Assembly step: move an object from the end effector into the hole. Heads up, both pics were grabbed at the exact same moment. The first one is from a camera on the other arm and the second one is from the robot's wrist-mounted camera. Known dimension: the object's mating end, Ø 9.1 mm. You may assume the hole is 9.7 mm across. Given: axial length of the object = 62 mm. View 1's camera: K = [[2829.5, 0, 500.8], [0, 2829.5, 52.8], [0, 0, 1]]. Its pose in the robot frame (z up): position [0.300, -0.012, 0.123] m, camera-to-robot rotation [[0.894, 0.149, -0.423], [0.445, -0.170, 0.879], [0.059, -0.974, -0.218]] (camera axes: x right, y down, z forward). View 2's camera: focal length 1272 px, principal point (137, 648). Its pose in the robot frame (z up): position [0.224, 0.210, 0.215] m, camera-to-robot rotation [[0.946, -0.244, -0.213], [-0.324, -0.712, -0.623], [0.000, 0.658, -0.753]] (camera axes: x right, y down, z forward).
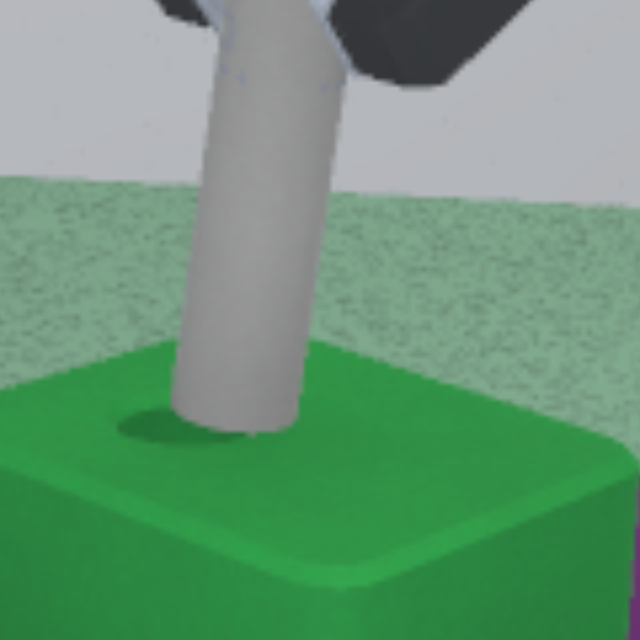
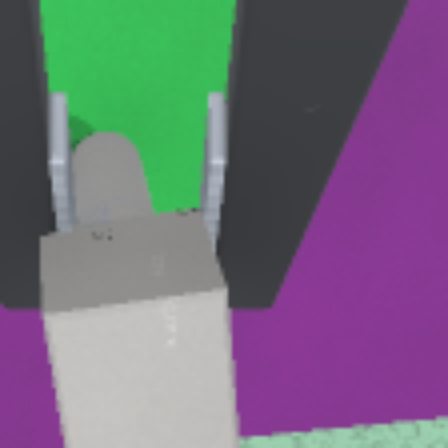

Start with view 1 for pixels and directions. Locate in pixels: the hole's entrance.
(183, 416)

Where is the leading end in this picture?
(233, 408)

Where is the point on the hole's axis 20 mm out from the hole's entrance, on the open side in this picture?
(193, 153)

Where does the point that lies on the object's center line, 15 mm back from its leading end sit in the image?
(261, 210)

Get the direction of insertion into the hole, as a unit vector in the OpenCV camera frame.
[-0.06, 0.97, 0.22]

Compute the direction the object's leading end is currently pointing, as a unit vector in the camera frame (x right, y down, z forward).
[-0.15, 0.96, 0.23]

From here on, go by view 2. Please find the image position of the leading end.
(105, 169)

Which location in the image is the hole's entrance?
(60, 160)

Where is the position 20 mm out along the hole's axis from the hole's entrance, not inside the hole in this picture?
(52, 223)

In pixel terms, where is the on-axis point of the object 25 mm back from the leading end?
(118, 239)

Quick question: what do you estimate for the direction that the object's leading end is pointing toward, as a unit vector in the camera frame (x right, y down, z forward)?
[-0.08, -0.61, 0.79]

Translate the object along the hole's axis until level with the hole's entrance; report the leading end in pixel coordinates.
(106, 161)

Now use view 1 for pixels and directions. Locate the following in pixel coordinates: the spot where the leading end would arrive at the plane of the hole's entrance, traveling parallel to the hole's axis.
(232, 440)

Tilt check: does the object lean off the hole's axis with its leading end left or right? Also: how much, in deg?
5 degrees left

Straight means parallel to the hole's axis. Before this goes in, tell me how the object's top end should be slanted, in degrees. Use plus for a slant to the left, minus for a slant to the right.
+5°

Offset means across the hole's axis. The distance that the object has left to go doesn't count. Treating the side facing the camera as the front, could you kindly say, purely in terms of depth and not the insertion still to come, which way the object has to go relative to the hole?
Toward the back

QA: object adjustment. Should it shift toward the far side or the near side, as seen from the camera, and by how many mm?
Far side, 4.6 mm

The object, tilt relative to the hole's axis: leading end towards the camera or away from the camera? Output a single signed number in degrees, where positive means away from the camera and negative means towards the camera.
1

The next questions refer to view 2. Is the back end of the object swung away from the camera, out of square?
No

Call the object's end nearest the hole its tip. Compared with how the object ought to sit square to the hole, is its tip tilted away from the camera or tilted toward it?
Away from the camera
